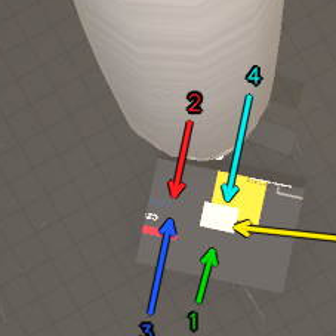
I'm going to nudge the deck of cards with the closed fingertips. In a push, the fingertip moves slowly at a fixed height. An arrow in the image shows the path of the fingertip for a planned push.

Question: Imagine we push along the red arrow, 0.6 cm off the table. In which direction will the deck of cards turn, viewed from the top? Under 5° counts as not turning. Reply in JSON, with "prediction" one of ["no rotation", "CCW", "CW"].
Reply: {"prediction": "CCW"}
